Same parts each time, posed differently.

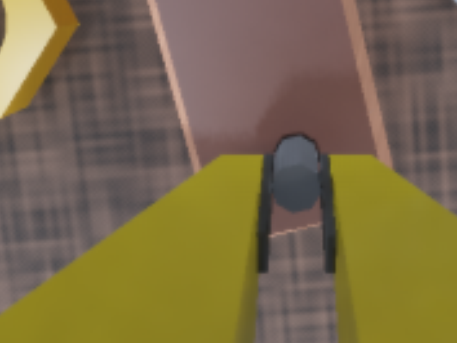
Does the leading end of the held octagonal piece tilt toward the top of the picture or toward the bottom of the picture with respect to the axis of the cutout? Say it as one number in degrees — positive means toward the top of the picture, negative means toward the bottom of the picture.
0

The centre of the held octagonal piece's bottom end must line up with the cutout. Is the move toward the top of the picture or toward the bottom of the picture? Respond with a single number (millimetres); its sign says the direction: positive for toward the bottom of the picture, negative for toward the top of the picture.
-0.2

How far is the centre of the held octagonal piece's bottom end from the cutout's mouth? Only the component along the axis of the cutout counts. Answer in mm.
Unclear from nearly end-on: about 0 to 4 mm. A look from the side would settle it.

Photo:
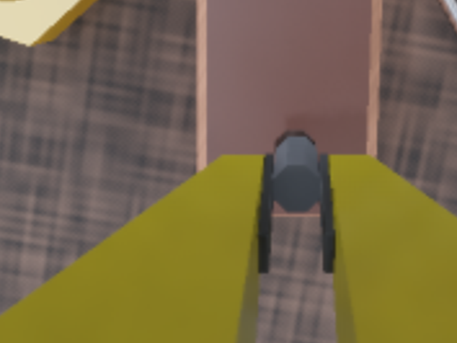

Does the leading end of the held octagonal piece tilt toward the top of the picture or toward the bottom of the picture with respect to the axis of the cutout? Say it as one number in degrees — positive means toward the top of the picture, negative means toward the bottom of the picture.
0

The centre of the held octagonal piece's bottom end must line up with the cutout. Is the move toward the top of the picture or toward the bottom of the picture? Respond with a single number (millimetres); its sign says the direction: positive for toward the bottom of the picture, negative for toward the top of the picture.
1.7

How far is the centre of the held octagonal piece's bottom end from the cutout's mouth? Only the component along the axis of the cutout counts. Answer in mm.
Unclear from nearly end-on: about 1 to 20 mm. A look from the side would settle it.

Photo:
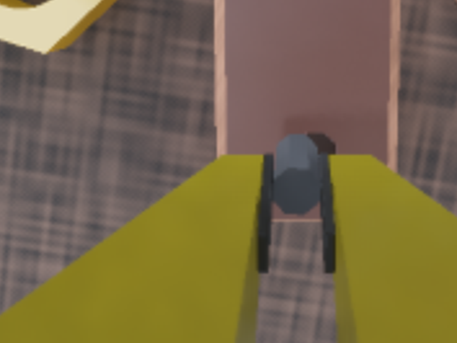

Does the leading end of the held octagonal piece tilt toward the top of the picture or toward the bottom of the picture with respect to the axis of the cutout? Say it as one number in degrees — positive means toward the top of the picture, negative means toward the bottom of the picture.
2

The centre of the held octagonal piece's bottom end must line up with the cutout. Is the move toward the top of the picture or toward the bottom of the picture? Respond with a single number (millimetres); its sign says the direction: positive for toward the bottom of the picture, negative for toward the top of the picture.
2.4

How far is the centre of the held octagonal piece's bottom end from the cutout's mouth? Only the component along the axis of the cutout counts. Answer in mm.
Unclear from nearly end-on: about 0 to 18 mm. A look from the side would settle it.

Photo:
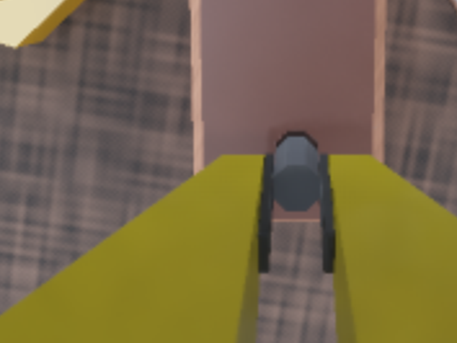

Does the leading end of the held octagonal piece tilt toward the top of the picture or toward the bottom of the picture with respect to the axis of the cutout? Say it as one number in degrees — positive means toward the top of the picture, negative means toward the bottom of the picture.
0

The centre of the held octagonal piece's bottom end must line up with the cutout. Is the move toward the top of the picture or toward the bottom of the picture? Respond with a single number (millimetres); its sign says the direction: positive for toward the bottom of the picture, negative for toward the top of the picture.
0.0

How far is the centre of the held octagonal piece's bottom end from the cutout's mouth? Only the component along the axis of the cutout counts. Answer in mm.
Unclear from nearly end-on: about 0 to 9 mm. A look from the side would settle it.

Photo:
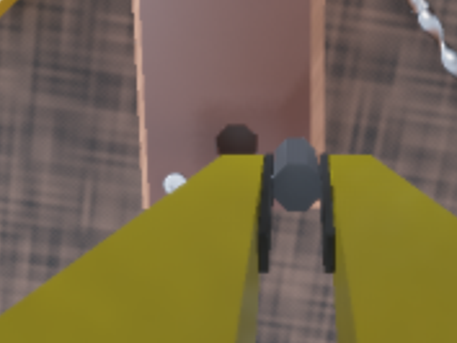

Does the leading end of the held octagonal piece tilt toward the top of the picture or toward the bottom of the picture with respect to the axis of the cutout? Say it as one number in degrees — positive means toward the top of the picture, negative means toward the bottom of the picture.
-6

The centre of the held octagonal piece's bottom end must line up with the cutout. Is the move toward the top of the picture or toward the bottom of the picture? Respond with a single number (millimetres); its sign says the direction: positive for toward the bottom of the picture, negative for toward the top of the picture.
0.5

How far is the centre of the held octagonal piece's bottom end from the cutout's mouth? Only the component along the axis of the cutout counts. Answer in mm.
Unclear from nearly end-on: about 0 to 15 mm. A look from the side would settle it.

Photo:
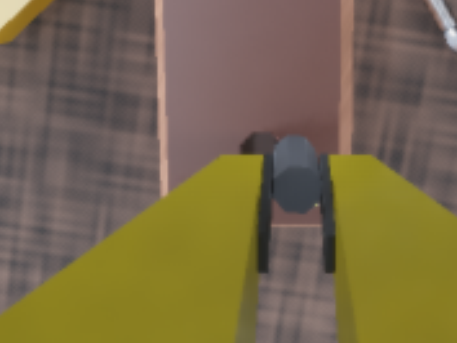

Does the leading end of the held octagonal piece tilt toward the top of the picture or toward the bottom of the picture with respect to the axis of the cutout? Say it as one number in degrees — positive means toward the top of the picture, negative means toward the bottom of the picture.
1

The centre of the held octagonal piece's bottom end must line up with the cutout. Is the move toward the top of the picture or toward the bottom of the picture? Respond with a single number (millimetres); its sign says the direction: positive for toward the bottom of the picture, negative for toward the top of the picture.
0.4

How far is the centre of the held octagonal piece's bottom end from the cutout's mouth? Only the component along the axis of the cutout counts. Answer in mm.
Unclear from nearly end-on: about 0 to 7 mm. A look from the side would settle it.

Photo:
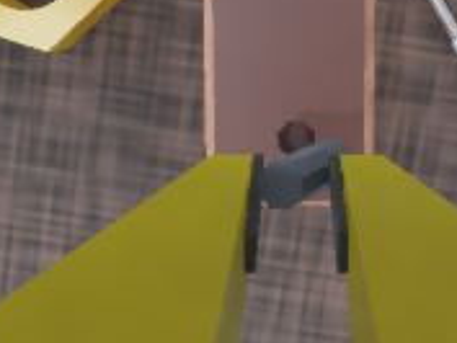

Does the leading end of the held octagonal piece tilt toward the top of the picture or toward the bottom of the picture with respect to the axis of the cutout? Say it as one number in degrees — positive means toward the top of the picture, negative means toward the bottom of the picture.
0

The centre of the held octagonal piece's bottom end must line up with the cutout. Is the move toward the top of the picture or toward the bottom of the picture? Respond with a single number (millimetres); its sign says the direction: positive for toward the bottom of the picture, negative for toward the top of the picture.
0.5

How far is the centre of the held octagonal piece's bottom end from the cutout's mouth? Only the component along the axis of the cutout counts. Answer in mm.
Unclear from nearly end-on: about 14 to 35 mm. A look from the side would settle it.

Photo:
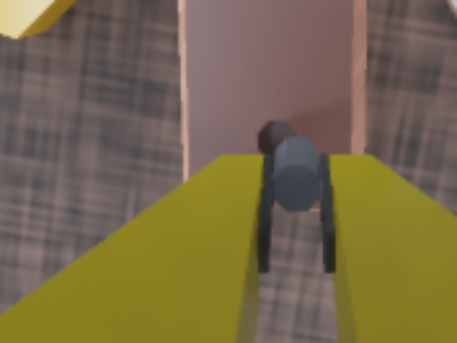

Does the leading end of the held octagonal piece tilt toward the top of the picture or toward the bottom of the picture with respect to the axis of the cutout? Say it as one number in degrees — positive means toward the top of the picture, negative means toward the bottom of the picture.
-1

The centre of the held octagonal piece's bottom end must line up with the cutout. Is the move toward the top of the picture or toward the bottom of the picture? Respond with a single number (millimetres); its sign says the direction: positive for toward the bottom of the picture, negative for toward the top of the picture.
-0.4

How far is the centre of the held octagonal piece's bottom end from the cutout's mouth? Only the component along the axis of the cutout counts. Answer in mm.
Unclear from nearly end-on: about 0 to 16 mm. A look from the side would settle it.
